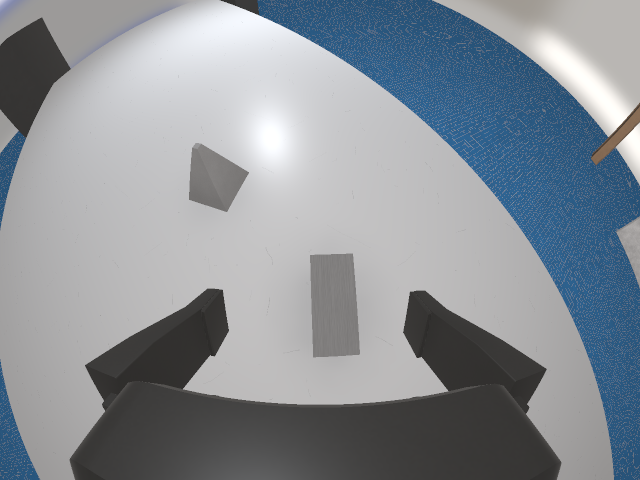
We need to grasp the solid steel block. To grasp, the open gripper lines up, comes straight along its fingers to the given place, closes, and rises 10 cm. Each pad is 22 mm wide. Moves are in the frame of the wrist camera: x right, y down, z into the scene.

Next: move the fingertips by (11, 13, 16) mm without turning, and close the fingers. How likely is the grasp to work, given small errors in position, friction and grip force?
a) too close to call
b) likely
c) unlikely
a
